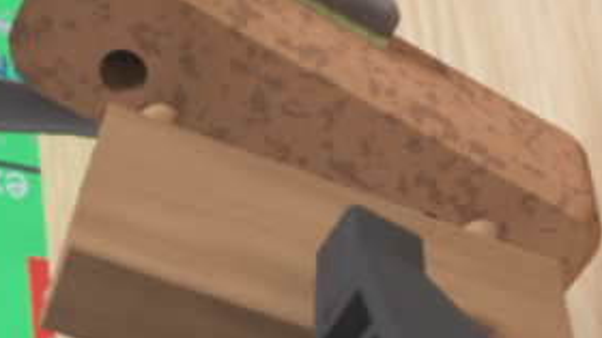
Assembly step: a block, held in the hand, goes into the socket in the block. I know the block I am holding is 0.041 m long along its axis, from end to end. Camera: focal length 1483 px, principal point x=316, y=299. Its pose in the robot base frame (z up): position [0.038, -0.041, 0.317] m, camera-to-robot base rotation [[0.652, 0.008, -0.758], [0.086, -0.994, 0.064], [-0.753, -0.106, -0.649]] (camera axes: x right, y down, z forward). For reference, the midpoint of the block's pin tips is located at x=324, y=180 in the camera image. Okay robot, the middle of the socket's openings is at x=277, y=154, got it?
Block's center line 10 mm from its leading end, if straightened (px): x=319, y=219
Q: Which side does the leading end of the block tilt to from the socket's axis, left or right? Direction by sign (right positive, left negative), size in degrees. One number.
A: -2
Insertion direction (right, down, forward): [0.06, -0.53, 0.84]
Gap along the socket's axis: 1.2 mm
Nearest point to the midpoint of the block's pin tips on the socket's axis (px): x=276, y=159
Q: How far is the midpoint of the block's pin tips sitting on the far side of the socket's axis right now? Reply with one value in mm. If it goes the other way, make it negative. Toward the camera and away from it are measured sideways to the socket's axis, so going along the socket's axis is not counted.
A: 2.0
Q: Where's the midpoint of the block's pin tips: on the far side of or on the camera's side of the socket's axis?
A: Far side
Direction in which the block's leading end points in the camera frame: [0.02, -0.56, 0.83]
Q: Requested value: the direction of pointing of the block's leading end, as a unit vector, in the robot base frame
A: [-0.62, 0.61, -0.50]
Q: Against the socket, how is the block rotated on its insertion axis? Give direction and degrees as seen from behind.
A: Anticlockwise 8°
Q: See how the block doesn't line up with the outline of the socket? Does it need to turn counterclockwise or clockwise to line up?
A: clockwise
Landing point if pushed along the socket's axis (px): x=325, y=176
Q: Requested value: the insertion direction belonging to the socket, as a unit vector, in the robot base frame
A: [-0.60, 0.59, -0.54]
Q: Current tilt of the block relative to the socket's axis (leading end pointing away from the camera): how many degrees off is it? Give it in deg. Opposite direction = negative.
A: -1
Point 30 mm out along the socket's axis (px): x=254, y=278
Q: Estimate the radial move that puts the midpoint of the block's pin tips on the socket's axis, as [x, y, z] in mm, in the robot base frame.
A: [-3.1, 2.0, 5.7]
